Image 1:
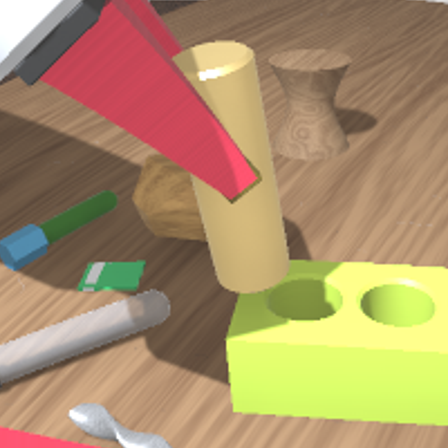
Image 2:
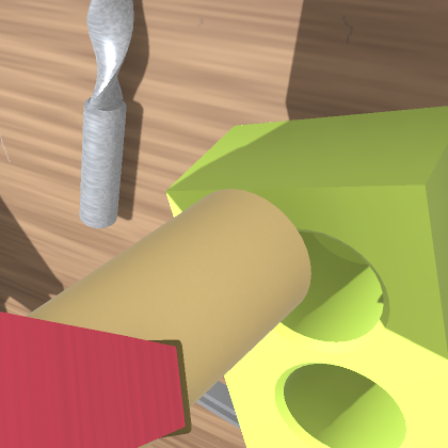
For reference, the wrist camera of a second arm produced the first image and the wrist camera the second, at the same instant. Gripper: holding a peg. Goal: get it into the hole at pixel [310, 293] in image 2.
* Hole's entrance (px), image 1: [305, 296]
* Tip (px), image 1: [254, 271]
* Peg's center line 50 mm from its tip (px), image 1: [229, 160]
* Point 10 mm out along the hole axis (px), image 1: [305, 274]
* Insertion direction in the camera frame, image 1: [0.03, 0.74, 0.67]
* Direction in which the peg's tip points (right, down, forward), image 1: [0.13, 0.65, 0.74]
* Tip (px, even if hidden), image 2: [251, 250]
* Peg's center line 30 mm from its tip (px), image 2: [156, 325]
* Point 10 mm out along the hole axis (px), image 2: [293, 320]
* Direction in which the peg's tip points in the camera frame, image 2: [0.69, -0.44, 0.58]
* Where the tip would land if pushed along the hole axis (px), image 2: [276, 217]
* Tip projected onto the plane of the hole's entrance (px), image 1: [255, 299]

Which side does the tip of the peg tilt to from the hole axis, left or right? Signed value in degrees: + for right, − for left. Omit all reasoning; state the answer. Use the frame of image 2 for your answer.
9

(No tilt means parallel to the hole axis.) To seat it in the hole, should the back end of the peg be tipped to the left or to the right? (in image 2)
right

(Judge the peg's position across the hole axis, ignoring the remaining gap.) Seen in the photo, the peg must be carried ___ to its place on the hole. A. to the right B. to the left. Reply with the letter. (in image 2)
A

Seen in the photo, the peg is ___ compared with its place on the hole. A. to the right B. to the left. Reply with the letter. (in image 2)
B

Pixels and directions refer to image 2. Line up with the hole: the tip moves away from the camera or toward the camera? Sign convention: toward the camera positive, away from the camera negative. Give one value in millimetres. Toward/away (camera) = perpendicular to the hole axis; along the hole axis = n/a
-12.5
